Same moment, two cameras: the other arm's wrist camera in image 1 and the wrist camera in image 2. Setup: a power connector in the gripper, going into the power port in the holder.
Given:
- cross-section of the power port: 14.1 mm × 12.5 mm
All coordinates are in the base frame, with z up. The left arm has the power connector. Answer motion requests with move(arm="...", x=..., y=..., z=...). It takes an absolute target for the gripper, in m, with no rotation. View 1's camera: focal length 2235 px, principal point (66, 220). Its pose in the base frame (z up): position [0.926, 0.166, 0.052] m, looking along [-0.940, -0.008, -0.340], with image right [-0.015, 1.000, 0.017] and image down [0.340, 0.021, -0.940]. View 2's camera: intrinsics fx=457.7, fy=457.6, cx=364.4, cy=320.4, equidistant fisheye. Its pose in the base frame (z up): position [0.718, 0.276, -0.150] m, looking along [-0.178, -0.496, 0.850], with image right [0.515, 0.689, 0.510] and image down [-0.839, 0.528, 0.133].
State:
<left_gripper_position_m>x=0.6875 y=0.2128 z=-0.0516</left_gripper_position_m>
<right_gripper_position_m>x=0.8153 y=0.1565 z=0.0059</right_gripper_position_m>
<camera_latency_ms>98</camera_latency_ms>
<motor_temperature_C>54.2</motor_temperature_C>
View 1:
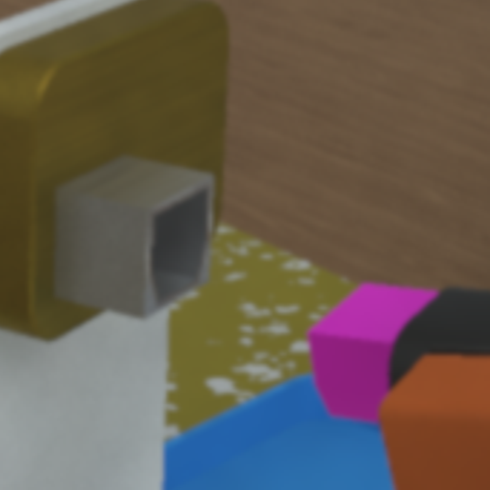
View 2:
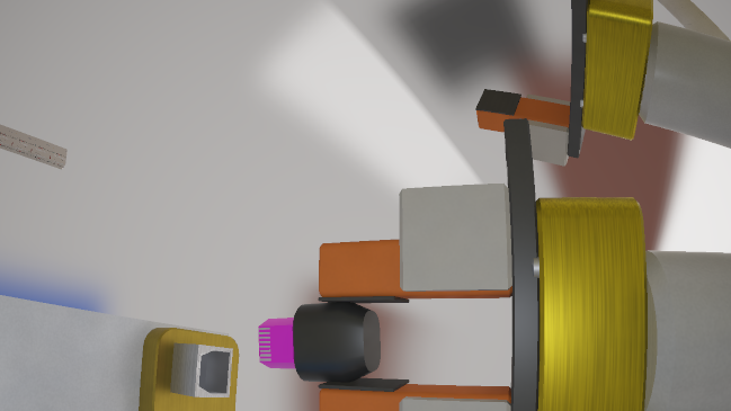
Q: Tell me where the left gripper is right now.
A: x=0.6875 y=0.2128 z=-0.0516
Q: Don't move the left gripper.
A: move(arm="left", x=0.6875, y=0.2128, z=-0.0516)
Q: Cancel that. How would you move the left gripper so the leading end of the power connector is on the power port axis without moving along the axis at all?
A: move(arm="left", x=0.6791, y=0.2181, z=-0.0472)
